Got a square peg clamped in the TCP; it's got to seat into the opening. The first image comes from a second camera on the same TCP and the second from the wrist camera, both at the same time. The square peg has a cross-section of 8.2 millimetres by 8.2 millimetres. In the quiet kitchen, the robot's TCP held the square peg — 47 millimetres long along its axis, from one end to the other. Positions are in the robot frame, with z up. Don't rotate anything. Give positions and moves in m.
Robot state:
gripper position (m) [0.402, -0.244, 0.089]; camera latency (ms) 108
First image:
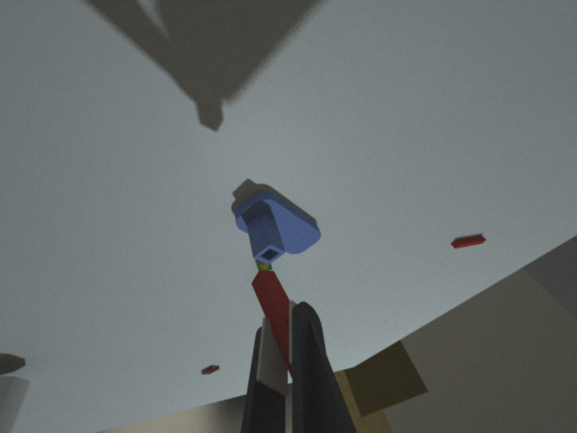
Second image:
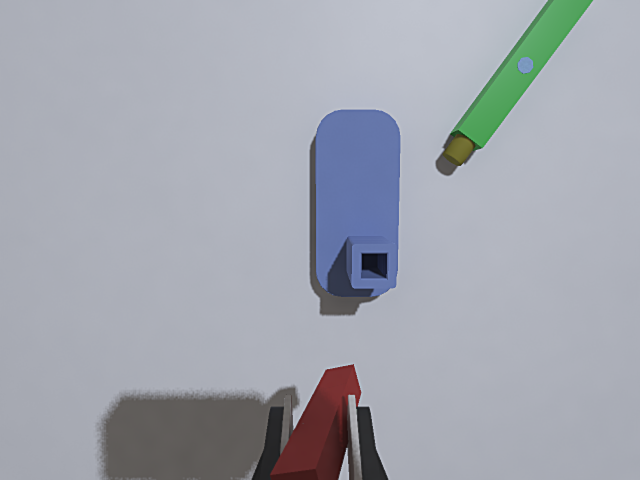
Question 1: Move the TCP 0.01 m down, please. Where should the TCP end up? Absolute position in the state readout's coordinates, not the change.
[0.402, -0.244, 0.079]
